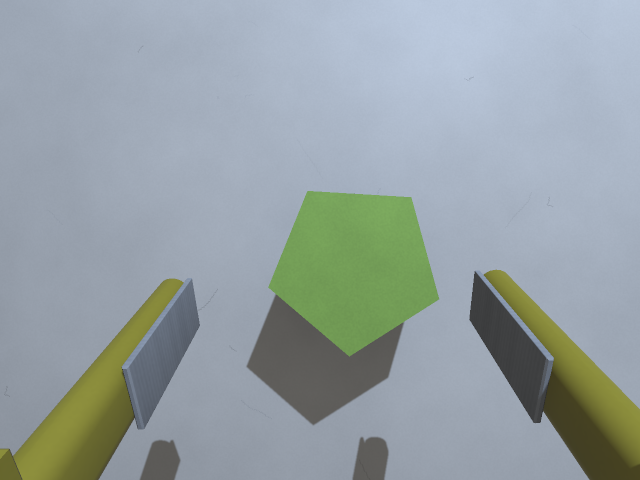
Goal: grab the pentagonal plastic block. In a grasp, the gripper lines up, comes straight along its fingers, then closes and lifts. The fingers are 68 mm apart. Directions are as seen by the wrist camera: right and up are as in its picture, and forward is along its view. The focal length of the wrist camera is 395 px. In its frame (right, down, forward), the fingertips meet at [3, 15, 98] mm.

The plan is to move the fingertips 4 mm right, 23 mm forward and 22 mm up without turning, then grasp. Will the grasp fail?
Yes.

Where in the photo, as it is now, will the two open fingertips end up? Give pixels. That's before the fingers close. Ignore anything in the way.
[233, 218] and [456, 211]
